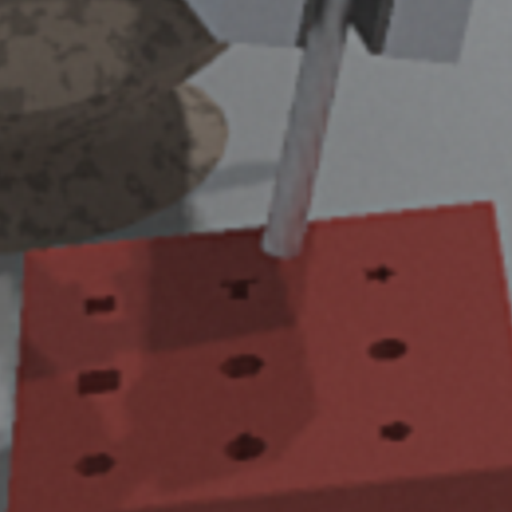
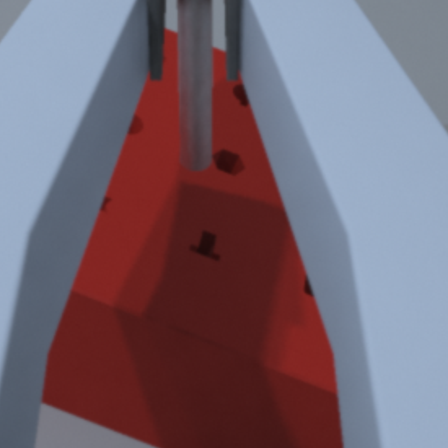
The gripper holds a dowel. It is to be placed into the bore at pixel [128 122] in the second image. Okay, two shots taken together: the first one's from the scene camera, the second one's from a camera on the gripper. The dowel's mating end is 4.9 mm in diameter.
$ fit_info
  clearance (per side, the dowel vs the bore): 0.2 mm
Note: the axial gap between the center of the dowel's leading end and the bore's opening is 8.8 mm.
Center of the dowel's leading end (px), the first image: [280, 250]
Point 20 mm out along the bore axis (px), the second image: [162, 33]
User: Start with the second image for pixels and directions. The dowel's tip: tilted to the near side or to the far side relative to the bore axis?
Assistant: Far side
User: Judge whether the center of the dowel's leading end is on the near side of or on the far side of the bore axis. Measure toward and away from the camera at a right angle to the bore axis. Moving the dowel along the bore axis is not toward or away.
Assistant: Near side
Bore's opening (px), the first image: [386, 349]
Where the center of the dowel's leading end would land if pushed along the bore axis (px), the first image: [288, 310]
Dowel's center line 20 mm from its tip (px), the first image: [311, 105]
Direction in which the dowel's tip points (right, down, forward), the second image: [0.00, 0.83, 0.56]
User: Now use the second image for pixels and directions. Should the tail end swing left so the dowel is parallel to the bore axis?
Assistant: No
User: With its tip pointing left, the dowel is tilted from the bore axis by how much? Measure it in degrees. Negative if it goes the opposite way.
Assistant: -17.5
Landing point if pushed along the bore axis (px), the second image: [178, 199]
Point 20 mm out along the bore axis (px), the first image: [371, 209]
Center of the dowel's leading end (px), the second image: [195, 160]
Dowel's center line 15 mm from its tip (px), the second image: [195, 87]
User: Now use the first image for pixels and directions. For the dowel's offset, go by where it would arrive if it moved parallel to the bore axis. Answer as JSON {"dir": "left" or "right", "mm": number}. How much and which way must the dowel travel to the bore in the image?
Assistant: {"dir": "right", "mm": 11.7}
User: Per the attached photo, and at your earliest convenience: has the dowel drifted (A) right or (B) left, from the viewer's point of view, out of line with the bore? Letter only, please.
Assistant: B
